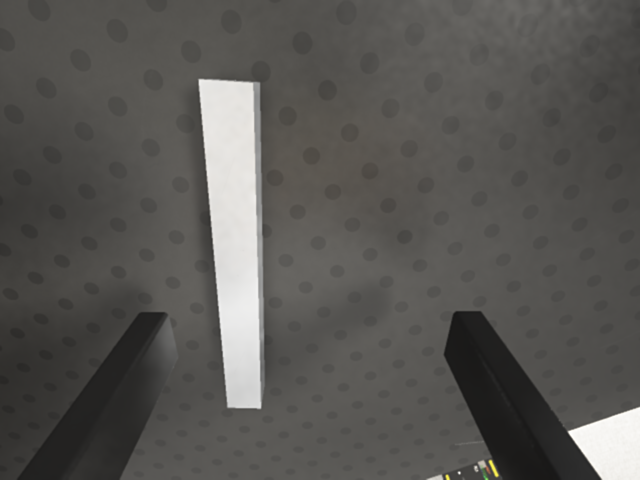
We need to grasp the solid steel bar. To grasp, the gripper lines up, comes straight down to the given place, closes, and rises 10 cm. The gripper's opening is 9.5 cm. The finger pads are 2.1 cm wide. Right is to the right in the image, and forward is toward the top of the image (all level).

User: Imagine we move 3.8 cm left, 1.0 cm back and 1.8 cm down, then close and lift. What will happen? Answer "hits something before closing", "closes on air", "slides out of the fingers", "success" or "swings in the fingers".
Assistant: closes on air
